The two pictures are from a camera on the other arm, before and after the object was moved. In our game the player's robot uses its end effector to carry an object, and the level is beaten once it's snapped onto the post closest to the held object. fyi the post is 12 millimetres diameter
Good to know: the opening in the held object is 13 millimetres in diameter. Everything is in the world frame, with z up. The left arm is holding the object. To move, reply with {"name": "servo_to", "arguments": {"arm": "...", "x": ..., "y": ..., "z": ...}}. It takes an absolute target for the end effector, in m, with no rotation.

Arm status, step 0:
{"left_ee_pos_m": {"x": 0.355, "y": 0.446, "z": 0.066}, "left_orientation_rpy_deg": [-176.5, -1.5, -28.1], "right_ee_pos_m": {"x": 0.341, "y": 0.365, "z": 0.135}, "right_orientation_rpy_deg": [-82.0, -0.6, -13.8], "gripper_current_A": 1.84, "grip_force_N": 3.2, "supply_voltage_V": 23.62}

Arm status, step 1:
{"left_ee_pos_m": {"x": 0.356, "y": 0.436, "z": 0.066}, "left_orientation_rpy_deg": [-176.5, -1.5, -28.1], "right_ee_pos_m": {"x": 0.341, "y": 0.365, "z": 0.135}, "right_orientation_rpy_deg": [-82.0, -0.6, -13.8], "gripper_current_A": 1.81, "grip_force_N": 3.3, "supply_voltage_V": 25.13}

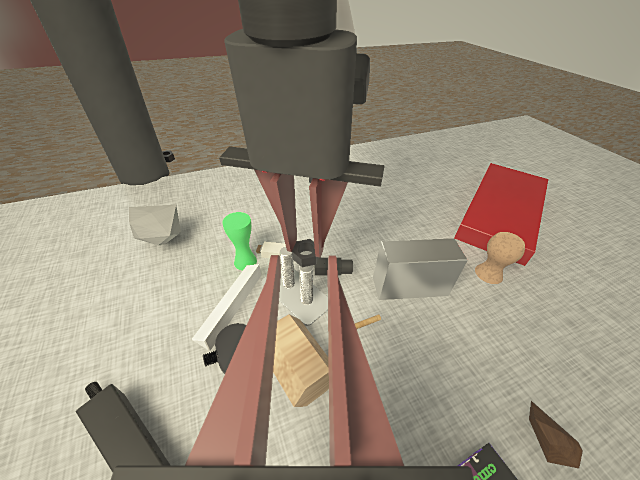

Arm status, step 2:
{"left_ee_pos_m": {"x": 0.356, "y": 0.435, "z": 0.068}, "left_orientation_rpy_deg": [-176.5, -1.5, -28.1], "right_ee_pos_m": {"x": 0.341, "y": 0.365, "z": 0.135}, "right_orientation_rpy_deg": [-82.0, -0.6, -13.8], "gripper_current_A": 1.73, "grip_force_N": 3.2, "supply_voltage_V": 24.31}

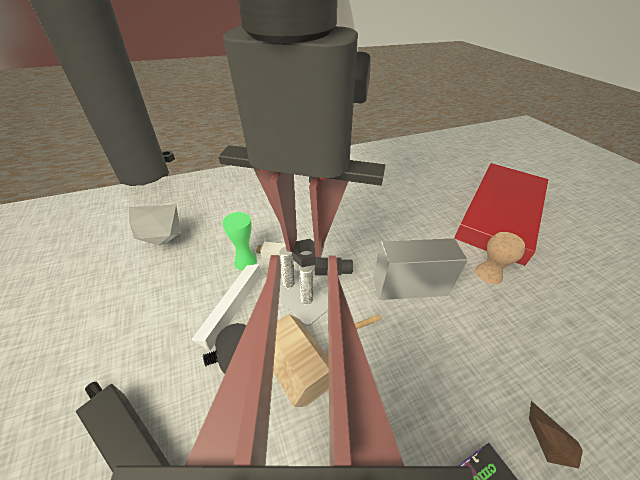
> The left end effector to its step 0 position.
{"name": "servo_to", "arguments": {"arm": "left", "x": 0.355, "y": 0.446, "z": 0.066}}

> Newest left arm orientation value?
[-176.5, -1.5, -28.1]

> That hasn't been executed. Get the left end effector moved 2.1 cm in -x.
{"name": "servo_to", "arguments": {"arm": "left", "x": 0.335, "y": 0.435, "z": 0.068}}
